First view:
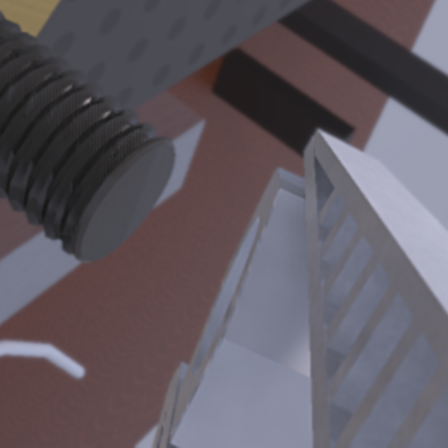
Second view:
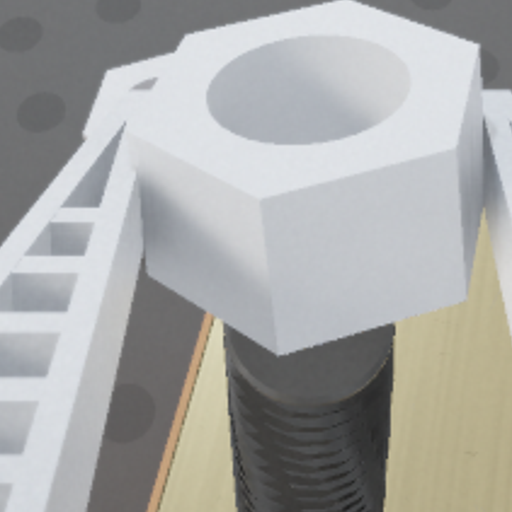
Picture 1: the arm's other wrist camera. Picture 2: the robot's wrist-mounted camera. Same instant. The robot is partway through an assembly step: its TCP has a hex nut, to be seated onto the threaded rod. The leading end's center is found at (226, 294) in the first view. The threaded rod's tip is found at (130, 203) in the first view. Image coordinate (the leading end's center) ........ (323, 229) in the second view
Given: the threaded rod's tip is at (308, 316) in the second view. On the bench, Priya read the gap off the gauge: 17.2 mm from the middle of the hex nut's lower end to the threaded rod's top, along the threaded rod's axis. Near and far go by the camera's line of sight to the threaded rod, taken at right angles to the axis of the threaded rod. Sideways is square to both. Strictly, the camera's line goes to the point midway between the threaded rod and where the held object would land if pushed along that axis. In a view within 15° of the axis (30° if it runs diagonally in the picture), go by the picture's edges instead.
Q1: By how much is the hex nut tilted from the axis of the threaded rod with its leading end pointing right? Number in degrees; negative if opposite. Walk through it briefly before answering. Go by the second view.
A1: Leading end at (323, 229)
10 mm back along its center line: (314, 146)
If it were straight, that would be at (323, 172)
The difference has a component of 9.0 px left
At about 9.97 px/mm, that's 9.0 / 9.97 = 0.9 mm
Its rear end leans asin(0.9 / 10) = 5° that way, so its leading end points right
Answer: 5
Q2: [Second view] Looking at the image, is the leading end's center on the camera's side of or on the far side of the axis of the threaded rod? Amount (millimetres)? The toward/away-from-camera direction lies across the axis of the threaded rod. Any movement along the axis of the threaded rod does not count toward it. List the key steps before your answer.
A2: The second view: leading end at (323, 229), threaded rod at (308, 316)
The first view: leading end at (226, 294), threaded rod at (130, 203)
Let g be the gap along the axis, d the offset away from the second view's camera, and s the offset to the right in the second view
s ≈ 1.6 mm
In the second view it looks 8.3 mm out along the axis: 0.49 g + 0.87 d - 0.01 s = 8.3
In the first view it looks 16.5 mm out along the axis: 0.95 g + 0.29 d + 0.14 s = 16.5
Solving: g = 17.2 mm, d = -0.1 mm
Answer: camera's side, 0.1 mm
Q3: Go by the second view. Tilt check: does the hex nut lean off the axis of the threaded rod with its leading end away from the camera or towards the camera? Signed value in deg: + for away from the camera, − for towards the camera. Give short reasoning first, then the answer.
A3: If it were straight, the hex nut would be seen about 32° from end-on
It's seen about 53° from end-on
Its rear end leans 53 - 32 = 21° away from the camera, so its leading end points towards the camera
Answer: -21
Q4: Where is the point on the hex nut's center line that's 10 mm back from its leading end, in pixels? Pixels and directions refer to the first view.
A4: (299, 326)
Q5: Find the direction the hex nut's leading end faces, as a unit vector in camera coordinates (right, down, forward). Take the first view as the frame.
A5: [-0.91, -0.40, 0.01]
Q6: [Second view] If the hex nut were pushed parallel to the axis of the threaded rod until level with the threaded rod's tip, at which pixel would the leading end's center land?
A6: (323, 316)
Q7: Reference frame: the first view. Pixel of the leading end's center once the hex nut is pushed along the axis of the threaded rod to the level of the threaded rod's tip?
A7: (124, 213)
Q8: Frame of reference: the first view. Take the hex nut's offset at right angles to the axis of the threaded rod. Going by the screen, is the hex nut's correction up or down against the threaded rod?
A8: The correction is up on the screen.
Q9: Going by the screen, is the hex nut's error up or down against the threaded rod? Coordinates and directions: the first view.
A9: The error is down on the screen.
